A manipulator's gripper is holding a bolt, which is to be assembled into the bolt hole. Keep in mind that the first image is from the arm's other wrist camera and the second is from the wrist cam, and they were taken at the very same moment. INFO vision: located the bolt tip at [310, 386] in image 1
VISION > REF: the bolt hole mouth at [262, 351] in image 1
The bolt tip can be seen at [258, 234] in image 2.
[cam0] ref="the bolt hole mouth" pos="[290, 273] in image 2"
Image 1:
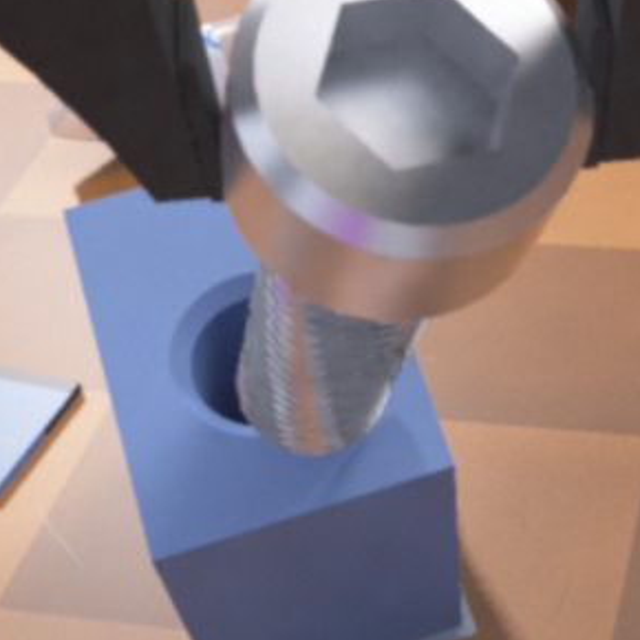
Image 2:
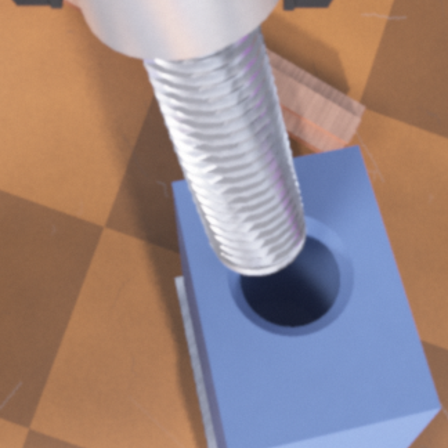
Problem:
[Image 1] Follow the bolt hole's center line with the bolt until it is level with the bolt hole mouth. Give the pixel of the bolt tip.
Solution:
[312, 394]
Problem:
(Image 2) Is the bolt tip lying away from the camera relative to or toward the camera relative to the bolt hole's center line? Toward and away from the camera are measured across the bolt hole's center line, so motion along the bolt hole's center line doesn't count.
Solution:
Away
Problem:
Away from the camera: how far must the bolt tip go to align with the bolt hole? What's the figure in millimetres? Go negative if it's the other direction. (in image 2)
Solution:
-5
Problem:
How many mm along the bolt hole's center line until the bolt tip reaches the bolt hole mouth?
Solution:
2 mm
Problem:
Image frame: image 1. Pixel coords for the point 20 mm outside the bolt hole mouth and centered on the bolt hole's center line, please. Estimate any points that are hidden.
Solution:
[238, 256]
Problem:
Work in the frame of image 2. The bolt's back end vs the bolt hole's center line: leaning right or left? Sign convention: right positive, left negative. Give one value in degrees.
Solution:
-12
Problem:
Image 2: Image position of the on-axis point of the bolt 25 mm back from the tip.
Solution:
[231, 142]
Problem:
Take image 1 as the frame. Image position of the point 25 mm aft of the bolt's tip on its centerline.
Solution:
[337, 308]
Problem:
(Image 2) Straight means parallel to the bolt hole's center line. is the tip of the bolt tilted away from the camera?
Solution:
no
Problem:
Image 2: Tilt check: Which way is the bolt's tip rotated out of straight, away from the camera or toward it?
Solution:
The tip is rotated 9° toward the camera.
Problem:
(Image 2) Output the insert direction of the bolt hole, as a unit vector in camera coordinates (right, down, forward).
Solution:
[-0.01, 0.50, 0.87]
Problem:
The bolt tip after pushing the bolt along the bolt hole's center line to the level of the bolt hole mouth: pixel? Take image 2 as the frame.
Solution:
[258, 238]
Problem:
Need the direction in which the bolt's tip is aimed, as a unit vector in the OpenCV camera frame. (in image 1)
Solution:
[-0.21, 0.34, 0.92]
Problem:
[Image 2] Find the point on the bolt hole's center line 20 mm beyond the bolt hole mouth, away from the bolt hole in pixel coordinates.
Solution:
[298, 227]
